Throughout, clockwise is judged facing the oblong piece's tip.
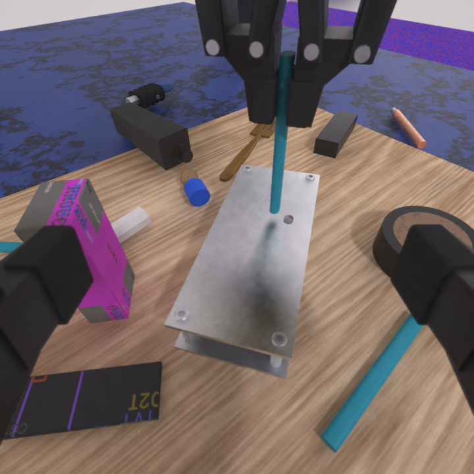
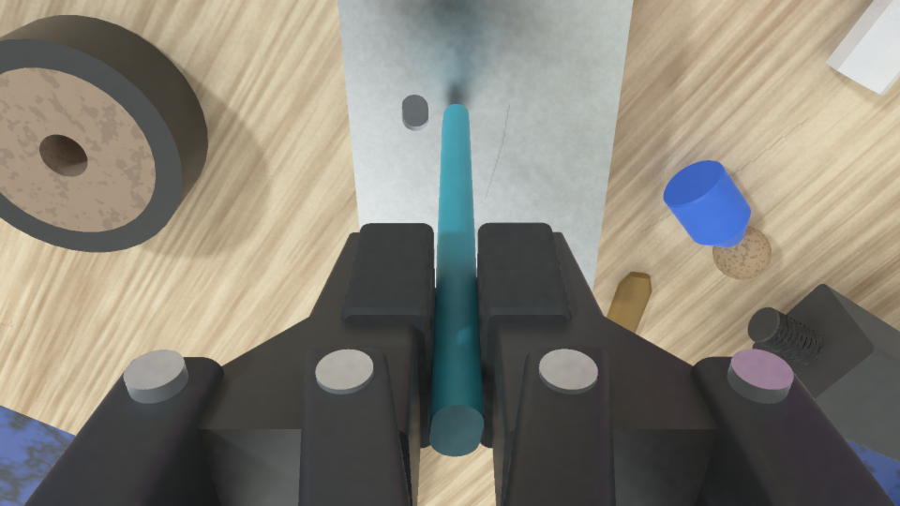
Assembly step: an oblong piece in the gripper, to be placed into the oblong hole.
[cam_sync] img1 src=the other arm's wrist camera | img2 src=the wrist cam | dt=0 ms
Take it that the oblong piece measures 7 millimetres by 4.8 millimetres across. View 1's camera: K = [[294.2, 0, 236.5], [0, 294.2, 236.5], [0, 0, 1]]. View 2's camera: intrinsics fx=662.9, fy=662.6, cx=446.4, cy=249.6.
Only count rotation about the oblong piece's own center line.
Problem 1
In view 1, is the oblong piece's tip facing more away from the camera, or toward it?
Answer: Away

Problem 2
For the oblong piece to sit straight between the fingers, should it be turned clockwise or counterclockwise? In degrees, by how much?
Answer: Clockwise, 7°
